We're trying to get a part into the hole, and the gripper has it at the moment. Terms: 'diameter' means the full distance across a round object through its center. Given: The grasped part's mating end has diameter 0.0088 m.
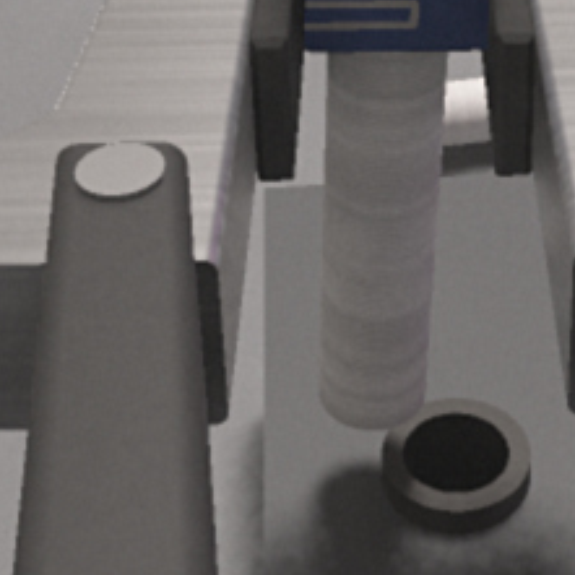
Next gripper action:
Swing the part's rear end 3 degrees left and 2 degrees away from the camera, pivoting on its tip. Move the part 6.9 mm right. Then push it straight in.
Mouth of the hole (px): [456, 452]
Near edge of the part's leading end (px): [371, 430]
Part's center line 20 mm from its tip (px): [380, 199]
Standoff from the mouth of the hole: 6.4 mm
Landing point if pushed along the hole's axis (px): [373, 452]
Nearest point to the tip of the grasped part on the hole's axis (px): [456, 393]
